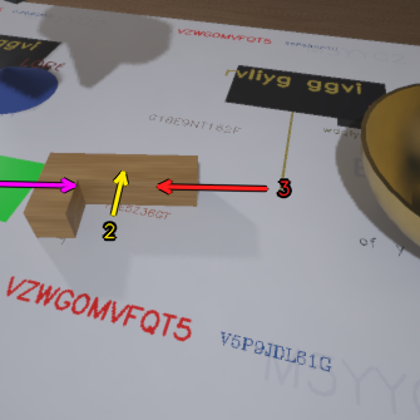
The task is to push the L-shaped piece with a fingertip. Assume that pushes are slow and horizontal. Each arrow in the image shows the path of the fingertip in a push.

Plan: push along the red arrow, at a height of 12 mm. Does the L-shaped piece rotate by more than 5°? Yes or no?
No
